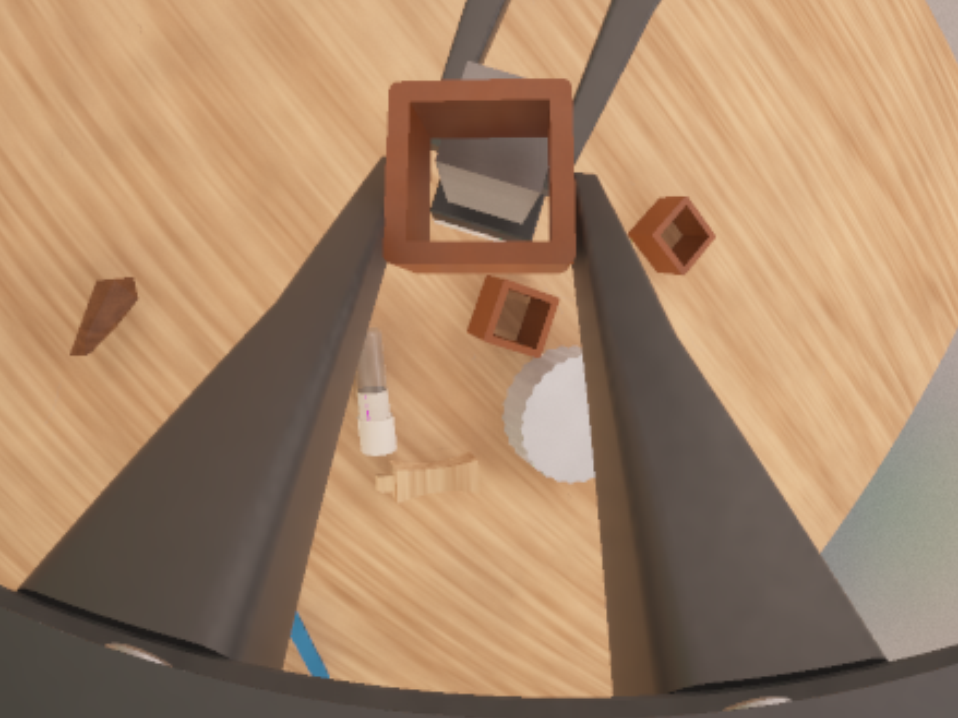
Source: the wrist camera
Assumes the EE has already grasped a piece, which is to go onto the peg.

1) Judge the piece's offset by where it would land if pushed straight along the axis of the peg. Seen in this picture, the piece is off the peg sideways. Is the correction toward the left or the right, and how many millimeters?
Toward the right, 2.6 mm
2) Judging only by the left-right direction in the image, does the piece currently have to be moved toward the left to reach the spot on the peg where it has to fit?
No
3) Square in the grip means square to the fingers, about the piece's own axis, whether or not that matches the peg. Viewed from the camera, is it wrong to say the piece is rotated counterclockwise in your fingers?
No
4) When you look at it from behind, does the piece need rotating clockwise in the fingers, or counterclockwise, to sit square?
clockwise
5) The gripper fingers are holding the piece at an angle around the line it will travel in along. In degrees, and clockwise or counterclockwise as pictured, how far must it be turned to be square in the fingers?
5 degrees, clockwise
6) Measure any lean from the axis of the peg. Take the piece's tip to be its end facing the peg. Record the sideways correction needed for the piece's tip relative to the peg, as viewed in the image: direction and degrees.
Left, 5°
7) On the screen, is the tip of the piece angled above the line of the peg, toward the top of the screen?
No
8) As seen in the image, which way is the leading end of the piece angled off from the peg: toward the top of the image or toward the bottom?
bottom
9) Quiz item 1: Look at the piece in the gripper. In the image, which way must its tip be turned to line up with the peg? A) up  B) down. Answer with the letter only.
A
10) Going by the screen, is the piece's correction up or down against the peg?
The correction is up on the screen.
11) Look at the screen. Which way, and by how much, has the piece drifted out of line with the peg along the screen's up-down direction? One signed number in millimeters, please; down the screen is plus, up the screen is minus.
+13.3 mm
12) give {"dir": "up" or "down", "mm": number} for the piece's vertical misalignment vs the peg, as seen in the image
{"dir": "down", "mm": 13.3}
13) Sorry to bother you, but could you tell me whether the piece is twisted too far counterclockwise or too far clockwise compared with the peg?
Counterclockwise
